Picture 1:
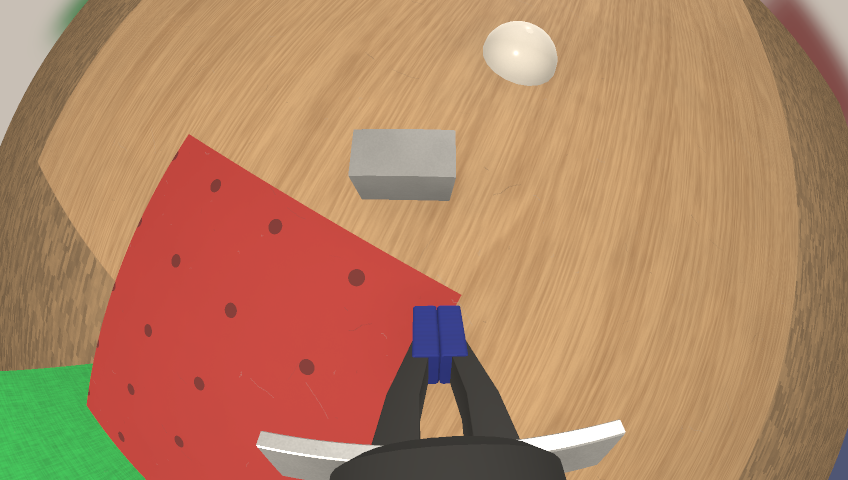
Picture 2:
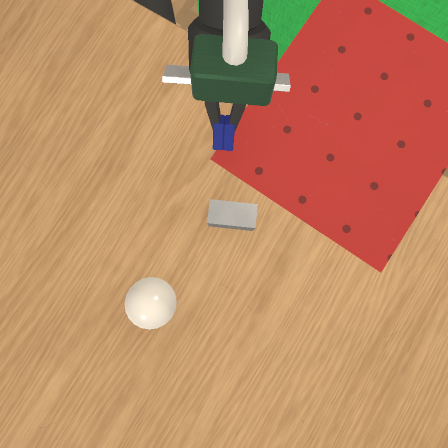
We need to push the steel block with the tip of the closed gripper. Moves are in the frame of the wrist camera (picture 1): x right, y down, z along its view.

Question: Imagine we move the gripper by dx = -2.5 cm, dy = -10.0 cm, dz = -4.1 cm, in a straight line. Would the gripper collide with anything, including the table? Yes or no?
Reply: No

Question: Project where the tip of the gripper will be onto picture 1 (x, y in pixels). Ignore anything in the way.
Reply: [368, 61]
